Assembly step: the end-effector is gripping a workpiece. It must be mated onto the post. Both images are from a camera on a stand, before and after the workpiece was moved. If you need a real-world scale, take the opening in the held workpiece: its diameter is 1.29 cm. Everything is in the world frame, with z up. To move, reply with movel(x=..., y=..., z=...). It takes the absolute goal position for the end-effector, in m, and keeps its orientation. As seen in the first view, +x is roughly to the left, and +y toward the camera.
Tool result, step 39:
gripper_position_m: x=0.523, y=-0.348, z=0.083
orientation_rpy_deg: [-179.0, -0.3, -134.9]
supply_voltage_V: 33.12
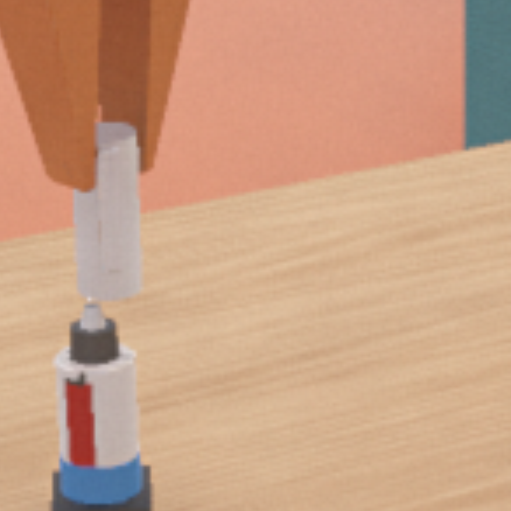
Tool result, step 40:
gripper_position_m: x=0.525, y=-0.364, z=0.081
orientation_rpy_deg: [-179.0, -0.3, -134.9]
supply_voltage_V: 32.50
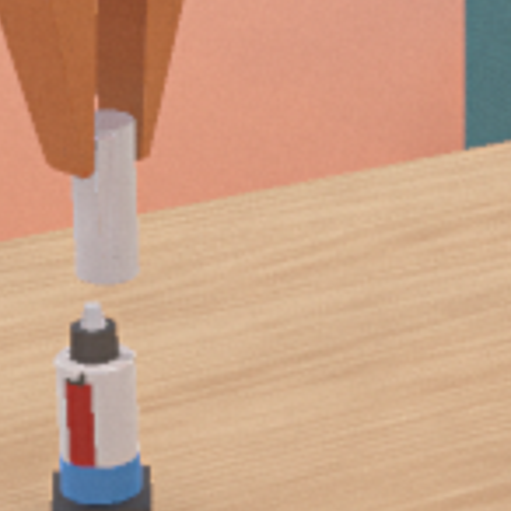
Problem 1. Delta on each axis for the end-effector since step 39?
x=0.002, y=-0.016, z=-0.002

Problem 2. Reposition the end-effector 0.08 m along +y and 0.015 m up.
movel(x=0.525, y=-0.284, z=0.096)
